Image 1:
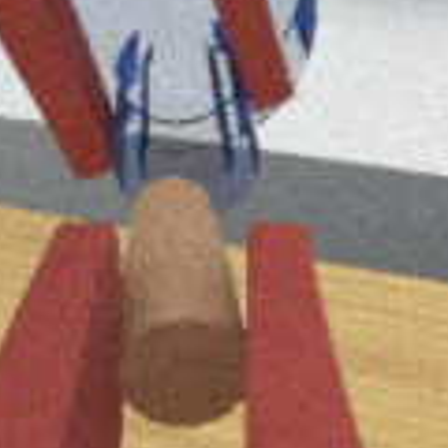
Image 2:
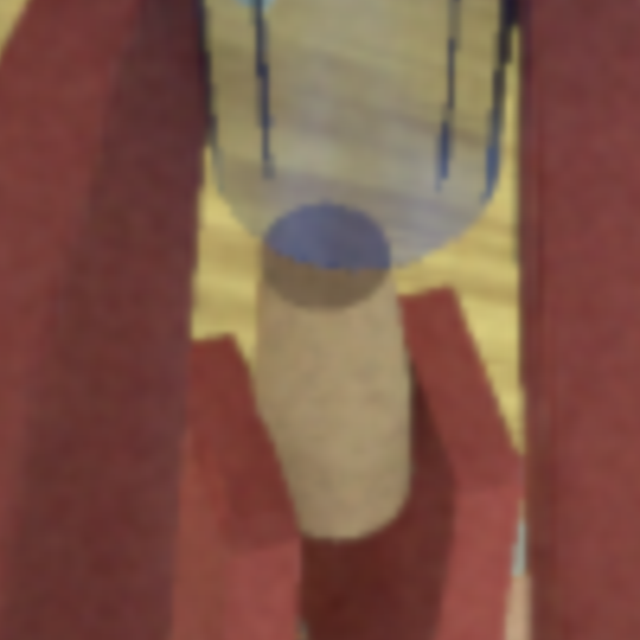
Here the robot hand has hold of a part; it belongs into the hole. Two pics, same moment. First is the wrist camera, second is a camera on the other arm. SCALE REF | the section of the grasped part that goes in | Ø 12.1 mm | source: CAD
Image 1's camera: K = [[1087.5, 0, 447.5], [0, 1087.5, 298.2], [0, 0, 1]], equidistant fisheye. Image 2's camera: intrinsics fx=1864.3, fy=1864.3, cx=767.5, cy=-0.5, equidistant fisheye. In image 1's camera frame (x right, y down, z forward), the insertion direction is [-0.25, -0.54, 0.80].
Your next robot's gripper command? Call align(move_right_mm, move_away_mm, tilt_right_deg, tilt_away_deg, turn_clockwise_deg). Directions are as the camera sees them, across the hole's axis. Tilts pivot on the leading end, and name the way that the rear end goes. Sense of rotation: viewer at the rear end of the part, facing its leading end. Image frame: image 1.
align(2.2, -0.7, 0, 0, 0)
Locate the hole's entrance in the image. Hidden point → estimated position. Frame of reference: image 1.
(186, 161)
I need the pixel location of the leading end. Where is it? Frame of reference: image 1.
(172, 212)
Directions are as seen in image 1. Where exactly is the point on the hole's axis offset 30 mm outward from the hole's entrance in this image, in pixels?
(198, 287)
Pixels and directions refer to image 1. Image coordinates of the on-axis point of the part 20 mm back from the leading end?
(179, 305)
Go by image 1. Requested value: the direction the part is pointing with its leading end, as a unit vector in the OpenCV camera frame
[-0.25, -0.54, 0.80]
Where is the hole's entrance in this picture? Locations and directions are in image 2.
(356, 153)
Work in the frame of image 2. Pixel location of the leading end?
(325, 256)
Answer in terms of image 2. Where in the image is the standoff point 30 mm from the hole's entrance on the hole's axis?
(360, 388)
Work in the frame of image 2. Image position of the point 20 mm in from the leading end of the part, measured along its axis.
(332, 400)
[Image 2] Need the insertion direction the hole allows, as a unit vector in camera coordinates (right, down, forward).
[0.16, -0.68, -0.72]
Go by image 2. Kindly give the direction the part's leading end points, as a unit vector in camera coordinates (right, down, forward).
[0.16, -0.68, -0.72]
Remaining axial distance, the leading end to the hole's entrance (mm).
12 mm
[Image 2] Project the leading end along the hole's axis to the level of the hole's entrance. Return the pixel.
(321, 151)
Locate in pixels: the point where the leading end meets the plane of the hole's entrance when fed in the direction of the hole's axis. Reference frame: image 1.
(169, 168)
